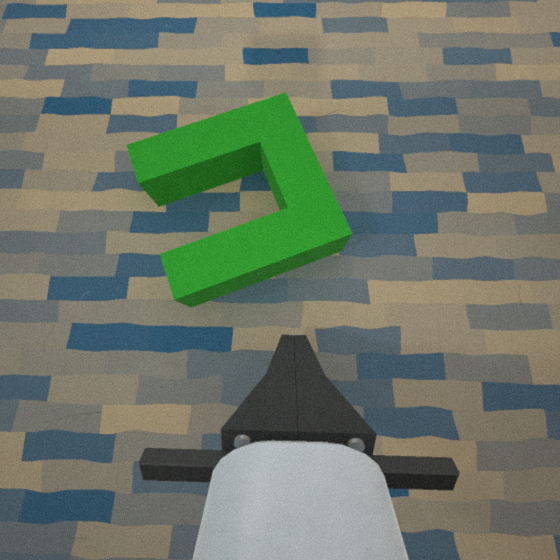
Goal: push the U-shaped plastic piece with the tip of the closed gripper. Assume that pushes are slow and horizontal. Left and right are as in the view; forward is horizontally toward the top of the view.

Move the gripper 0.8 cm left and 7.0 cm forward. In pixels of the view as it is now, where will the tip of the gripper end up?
(279, 221)

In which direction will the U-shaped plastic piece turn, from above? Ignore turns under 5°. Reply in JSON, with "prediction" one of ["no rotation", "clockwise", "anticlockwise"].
{"prediction": "anticlockwise"}

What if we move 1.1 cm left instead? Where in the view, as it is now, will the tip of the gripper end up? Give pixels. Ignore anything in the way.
(272, 342)
